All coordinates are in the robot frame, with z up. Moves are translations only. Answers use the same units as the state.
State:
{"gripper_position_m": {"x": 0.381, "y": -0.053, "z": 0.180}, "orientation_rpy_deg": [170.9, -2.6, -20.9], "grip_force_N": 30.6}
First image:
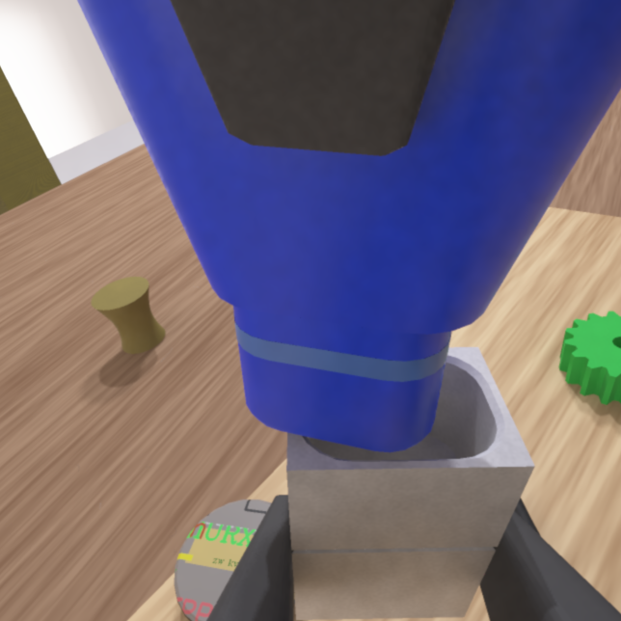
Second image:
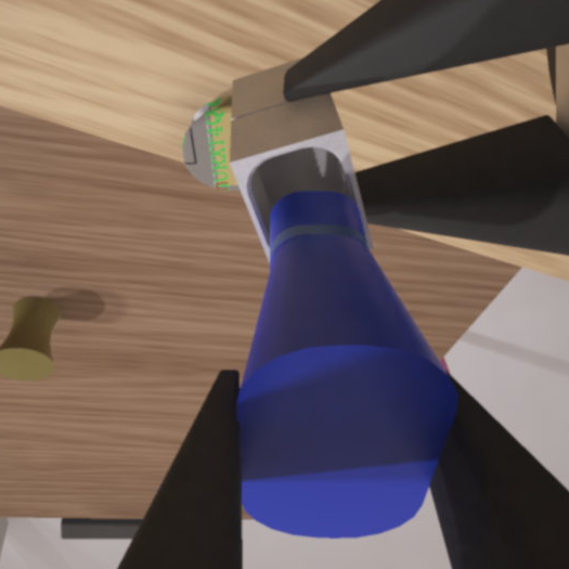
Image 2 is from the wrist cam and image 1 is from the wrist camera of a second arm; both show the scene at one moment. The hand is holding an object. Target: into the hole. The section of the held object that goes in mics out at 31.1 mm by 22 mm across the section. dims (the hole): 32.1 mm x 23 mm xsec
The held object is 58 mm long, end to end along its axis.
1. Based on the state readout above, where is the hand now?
{"x": 0.381, "y": -0.053, "z": 0.180}

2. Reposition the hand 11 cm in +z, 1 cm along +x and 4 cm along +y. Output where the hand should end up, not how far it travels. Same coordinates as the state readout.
{"x": 0.391, "y": -0.013, "z": 0.290}

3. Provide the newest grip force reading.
30.6 N
